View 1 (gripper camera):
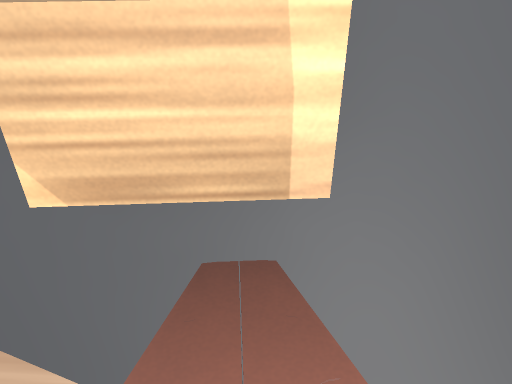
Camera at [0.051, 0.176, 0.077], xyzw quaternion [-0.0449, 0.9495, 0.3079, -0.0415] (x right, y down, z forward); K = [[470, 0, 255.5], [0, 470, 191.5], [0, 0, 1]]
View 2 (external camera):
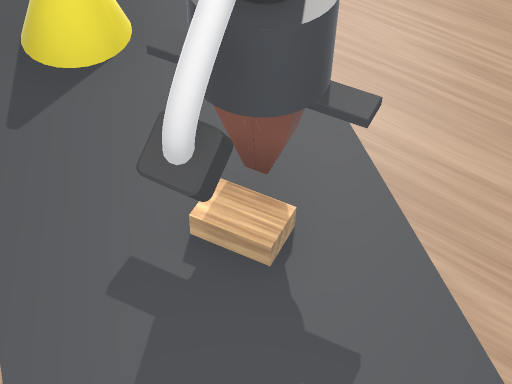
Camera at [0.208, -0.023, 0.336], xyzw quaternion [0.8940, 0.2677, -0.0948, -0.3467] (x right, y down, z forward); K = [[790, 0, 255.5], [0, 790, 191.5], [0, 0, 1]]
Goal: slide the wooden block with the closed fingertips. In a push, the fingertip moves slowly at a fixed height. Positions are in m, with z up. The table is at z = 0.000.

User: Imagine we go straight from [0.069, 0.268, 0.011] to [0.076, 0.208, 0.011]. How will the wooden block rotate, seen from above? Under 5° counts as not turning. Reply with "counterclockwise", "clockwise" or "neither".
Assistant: clockwise
